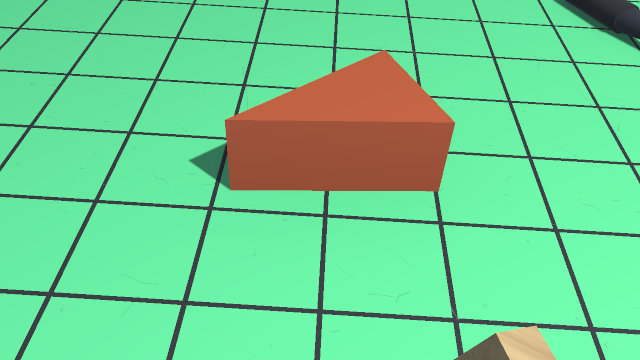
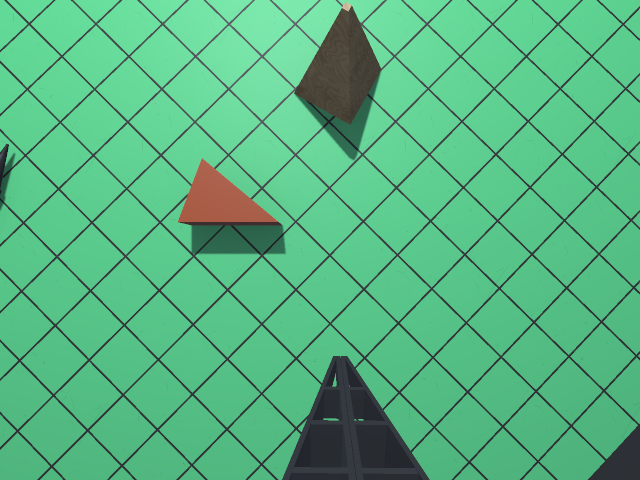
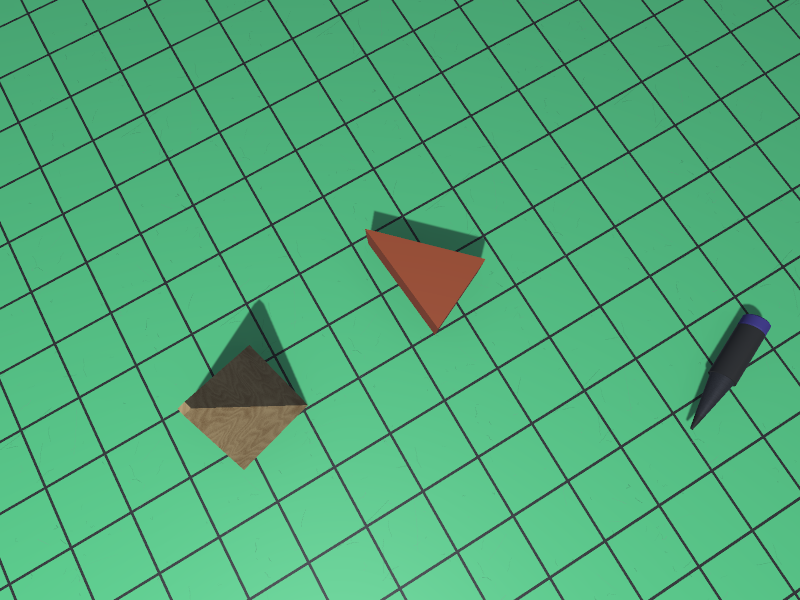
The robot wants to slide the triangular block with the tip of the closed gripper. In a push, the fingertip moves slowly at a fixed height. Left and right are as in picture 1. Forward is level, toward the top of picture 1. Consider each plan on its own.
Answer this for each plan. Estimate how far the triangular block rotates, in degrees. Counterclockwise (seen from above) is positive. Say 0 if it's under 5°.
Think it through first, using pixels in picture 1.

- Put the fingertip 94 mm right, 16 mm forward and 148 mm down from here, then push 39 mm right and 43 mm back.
Center of mass: (354, 130)
Path: (281, 73) to (385, 141)
Looking along the push, its line passes 7 mm right of the center of mass.
Pushing on the right turns it counterclockwise.
Answer: 43

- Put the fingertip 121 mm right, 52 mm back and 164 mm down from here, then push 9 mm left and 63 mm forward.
Center of mass: (354, 130)
Path: (351, 221) to (323, 112)
Looking along the push, its line passes 9 mm left of the center of mass.
Pushing on the left turns it clockwise.
Answer: -62

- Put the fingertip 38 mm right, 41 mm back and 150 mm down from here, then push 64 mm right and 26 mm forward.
Center of mass: (354, 130)
Path: (104, 159) to (299, 120)
The line of the push goes through the center of mass.
That leaves almost no lever to turn it.
Answer: 0
